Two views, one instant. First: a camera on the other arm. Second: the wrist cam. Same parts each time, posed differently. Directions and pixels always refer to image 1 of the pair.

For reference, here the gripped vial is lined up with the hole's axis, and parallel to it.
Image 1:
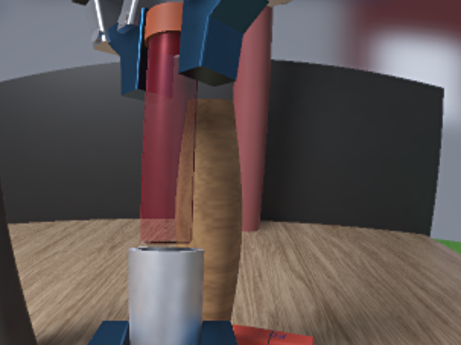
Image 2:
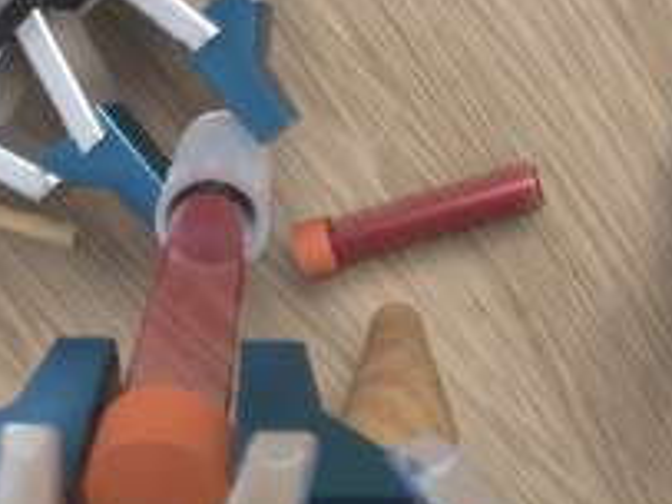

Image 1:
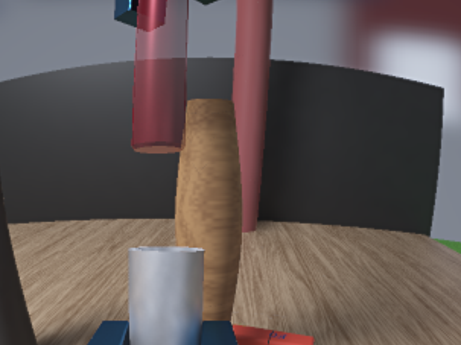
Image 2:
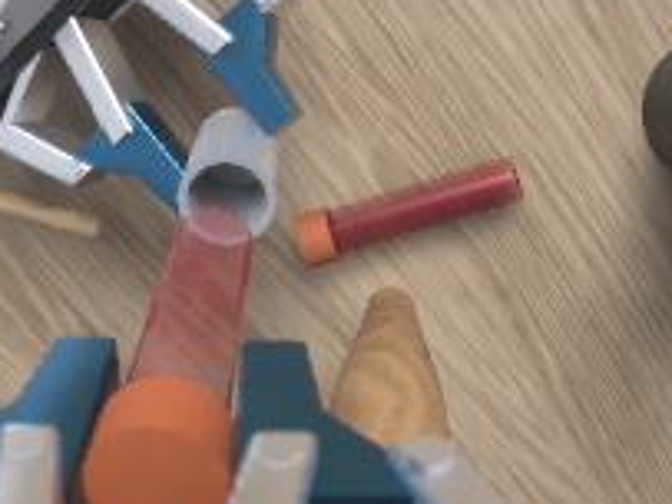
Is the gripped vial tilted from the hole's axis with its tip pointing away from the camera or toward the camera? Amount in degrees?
1.6° away

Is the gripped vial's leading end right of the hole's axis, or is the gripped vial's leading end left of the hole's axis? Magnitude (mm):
2.7 mm left
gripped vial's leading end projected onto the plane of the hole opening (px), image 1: (156, 249)

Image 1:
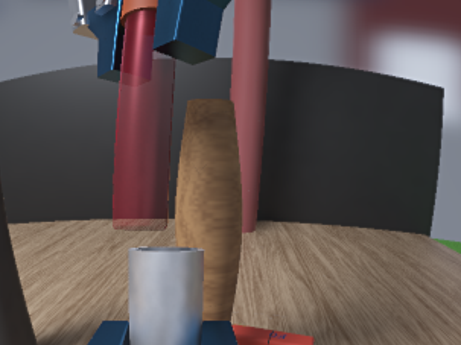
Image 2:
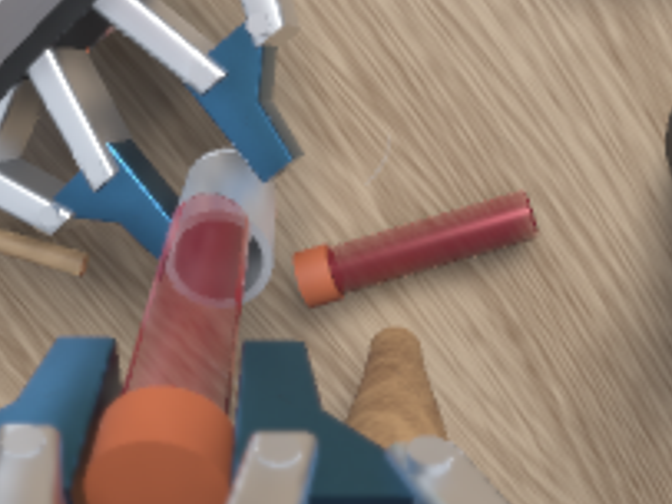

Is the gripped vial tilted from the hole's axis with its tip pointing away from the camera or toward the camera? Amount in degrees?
0.4° toward

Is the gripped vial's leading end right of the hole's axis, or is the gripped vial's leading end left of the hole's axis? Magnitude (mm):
6.8 mm left
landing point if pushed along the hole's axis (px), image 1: (139, 250)

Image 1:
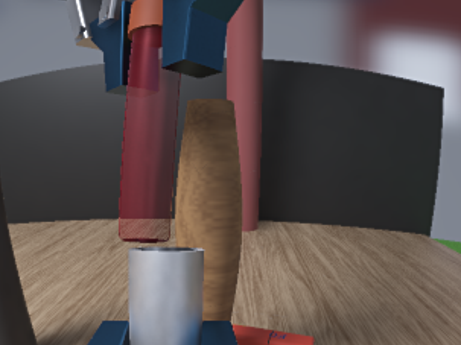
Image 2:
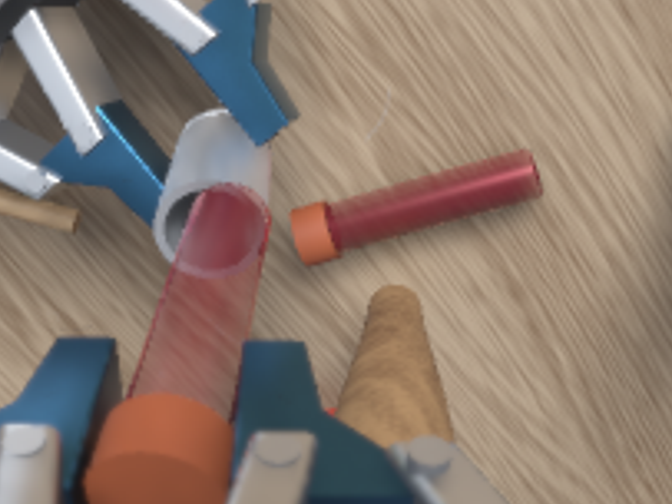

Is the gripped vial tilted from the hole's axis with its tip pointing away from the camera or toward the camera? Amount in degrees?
3.3° away

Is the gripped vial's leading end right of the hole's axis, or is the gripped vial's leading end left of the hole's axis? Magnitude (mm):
5.8 mm left
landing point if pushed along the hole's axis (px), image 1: (144, 248)
